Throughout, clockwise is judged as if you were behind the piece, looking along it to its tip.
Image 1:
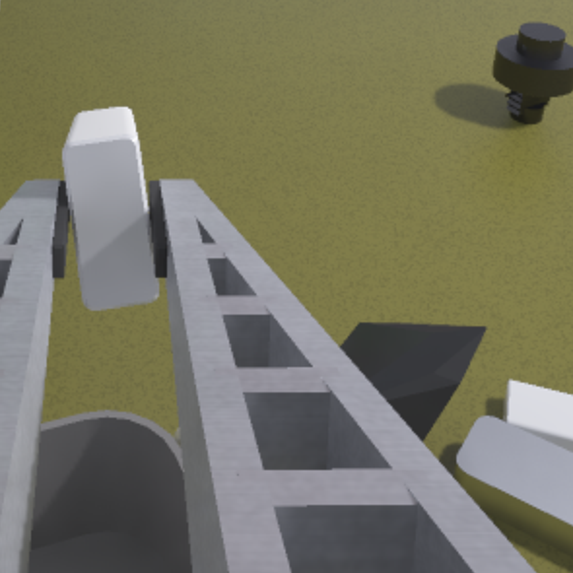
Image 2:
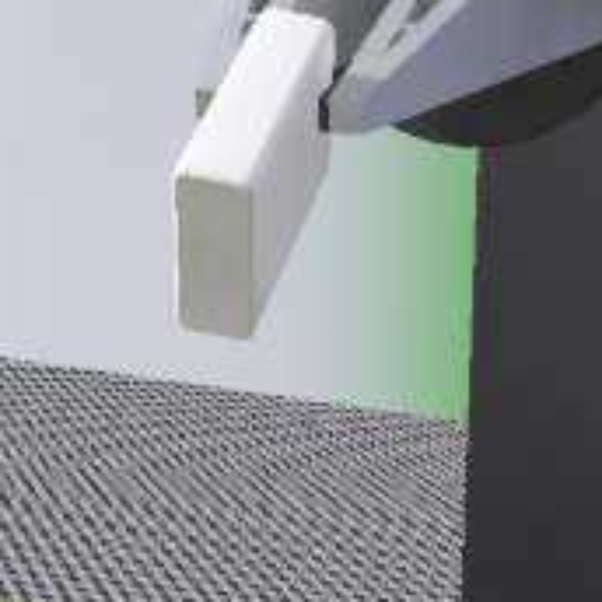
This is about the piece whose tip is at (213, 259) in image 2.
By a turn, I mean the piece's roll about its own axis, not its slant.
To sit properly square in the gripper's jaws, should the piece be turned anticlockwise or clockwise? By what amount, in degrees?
clockwise, 8°

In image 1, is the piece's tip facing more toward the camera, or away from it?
away

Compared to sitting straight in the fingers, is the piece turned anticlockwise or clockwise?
anticlockwise
